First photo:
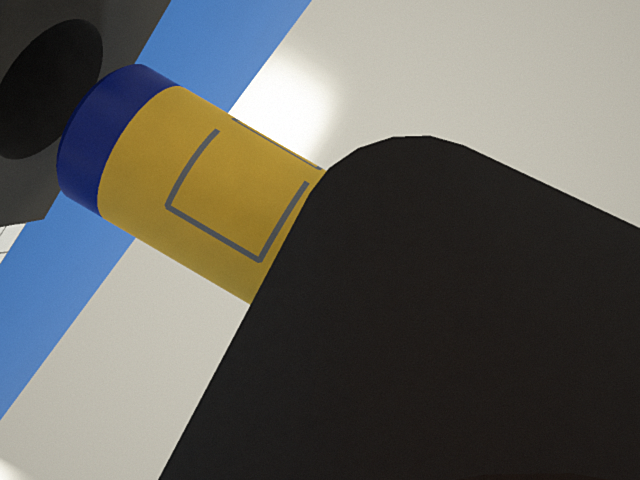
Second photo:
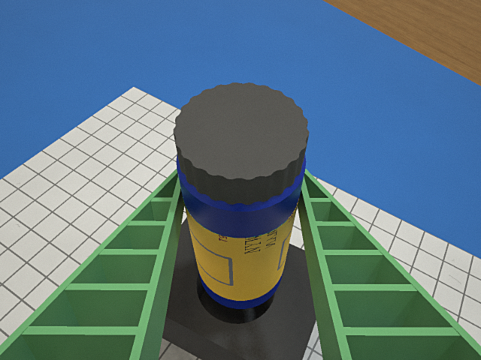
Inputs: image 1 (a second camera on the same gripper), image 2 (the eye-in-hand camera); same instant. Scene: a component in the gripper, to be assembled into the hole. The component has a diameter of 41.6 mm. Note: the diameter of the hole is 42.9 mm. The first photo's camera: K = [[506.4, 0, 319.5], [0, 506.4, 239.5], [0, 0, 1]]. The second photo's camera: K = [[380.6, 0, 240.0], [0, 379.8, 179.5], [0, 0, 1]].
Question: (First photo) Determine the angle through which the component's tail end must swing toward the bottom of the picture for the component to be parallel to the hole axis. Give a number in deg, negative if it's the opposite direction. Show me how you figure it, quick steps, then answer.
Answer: Leading end at [106, 130]
50 mm back along its center line: [263, 222]
If it were straight, that would be at [260, 229]
The difference has a component of 7.0 px toward the top of the picture
At about 3.61 px/mm, that's 7.0 / 3.61 = 1.9 mm
Its tail end leans asin(1.9 / 50) = 2° that way, so its leading end points toward the bottom of the picture
Answer: 2
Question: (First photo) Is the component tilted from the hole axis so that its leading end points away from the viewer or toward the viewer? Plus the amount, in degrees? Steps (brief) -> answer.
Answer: If it were straight, the component would be seen about 69° from end-on
It's seen about 64° from end-on
Its tail end leans 69 - 64 = 5° toward the viewer, so its leading end points away from the viewer
Answer: 5° away
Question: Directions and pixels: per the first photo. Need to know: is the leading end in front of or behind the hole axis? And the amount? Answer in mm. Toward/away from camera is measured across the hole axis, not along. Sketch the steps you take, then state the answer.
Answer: The first photo: leading end at [106, 130], hole at [51, 92]
The second photo: leading end at [240, 269], hole at [236, 283]
Let g be the gap along the axis, d the offset away from the first photo's camera, and s the offset downward in the first photo
s ≈ 0.8 mm
In the first photo it looks 15.7 mm out along the axis: 0.9 g + 0.44 d = 15.7
In the second photo it looks 7.5 mm out along the axis: 0.42 g + 0.82 d - 0.39 s = 7.5
Solving: g = 17.1 mm, d = 0.8 mm
Answer: 0.8 mm behind
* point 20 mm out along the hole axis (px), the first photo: [116, 133]
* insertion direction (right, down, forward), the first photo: [-0.84, -0.54, -0.08]
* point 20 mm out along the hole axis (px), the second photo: [239, 266]
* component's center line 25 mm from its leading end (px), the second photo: [240, 246]
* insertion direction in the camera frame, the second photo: [-0.08, 0.64, 0.76]
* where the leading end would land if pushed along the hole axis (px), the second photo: [238, 283]
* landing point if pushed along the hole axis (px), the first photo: [51, 95]
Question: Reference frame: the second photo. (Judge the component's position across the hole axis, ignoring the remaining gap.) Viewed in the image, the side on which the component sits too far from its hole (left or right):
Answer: Right
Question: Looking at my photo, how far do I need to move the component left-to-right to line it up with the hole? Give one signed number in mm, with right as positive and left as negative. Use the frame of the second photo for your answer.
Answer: -1.0 mm
